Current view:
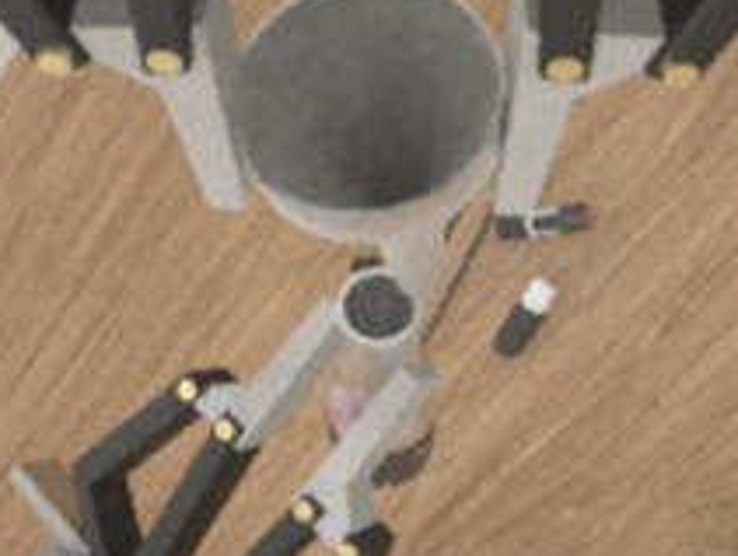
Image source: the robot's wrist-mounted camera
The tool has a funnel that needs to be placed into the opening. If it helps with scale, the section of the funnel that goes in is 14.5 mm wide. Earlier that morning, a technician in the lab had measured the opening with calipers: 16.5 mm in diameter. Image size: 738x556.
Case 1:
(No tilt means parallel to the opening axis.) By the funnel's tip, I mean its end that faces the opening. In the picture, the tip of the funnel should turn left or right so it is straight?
left
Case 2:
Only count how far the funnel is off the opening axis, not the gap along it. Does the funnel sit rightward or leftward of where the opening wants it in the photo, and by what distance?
Rightward, 9.4 mm
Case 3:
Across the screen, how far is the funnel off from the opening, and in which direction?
9.4 mm to the right
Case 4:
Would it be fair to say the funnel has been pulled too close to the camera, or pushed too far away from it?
pushed
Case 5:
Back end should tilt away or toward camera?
away
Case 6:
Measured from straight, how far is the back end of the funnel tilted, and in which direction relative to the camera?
6.5°, toward the camera
